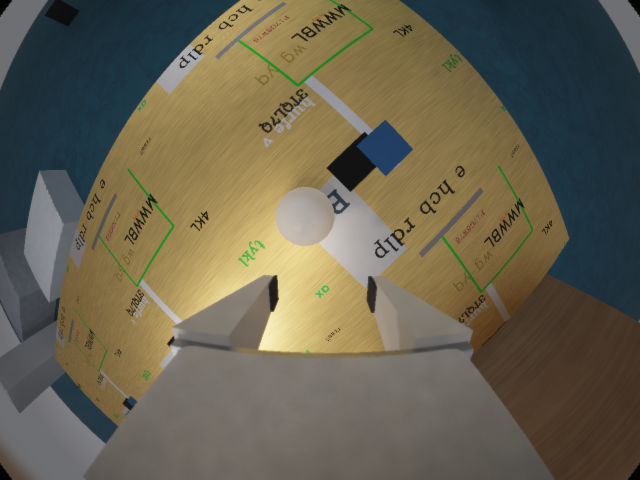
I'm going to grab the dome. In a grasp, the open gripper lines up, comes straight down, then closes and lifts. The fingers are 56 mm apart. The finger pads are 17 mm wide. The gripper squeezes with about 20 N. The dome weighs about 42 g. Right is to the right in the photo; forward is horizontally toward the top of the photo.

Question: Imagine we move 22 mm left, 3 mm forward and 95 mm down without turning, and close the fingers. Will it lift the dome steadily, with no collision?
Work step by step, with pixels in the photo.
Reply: Open fingertips: (273, 247) and (328, 248)
Their height above the table: 28 mm
Way in: clear.
Between the pads: nothing. They close 3 mm short of it.
Answer: No.
